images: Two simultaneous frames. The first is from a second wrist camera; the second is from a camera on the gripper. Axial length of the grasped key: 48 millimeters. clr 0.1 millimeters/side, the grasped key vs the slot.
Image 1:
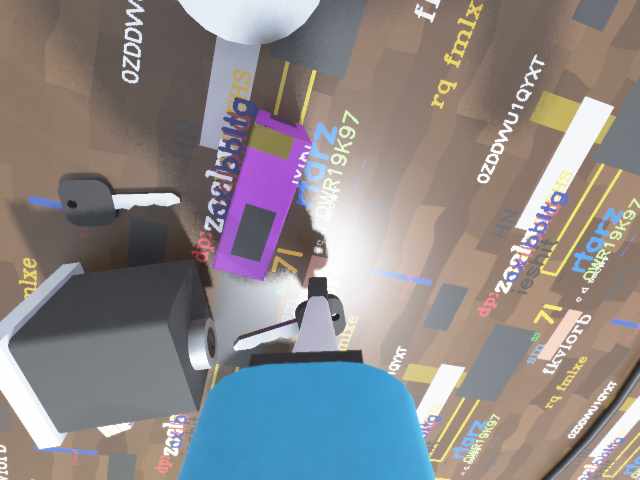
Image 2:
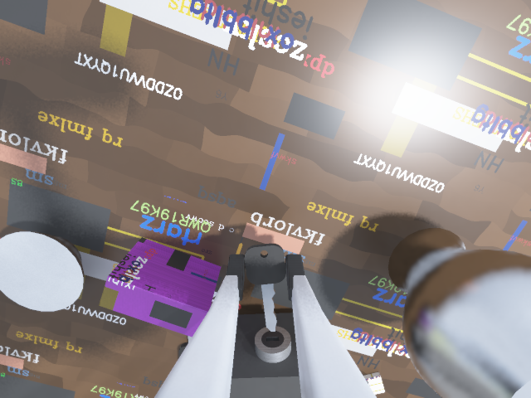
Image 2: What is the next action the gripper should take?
Swing the grasped key's rear end 3.8 degrees to the right and 9.8 degrees nearer to the camera, pivoting on its tip. Move the grasped key 0.1 cm to the left and 0.4 cm further from the camera. Then slide it straight in.
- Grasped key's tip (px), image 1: (234, 346)
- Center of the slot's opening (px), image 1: (211, 342)
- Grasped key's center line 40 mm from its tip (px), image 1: (325, 317)
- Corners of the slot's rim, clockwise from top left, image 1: (210, 333), (213, 346), (212, 351), (208, 338)
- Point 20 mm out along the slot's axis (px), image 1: (258, 335)
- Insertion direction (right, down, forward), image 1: [-0.99, 0.13, -0.06]
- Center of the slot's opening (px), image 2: (272, 338)
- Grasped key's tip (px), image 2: (273, 330)
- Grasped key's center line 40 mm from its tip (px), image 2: (264, 260)
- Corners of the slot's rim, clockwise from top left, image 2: (266, 337), (278, 336), (279, 340), (266, 341)
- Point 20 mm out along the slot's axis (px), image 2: (271, 309)
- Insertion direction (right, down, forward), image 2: [0.04, 0.94, 0.33]
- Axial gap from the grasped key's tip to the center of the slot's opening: 1.0 cm
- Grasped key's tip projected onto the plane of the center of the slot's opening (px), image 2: (273, 344)
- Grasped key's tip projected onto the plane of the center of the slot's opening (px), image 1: (210, 350)
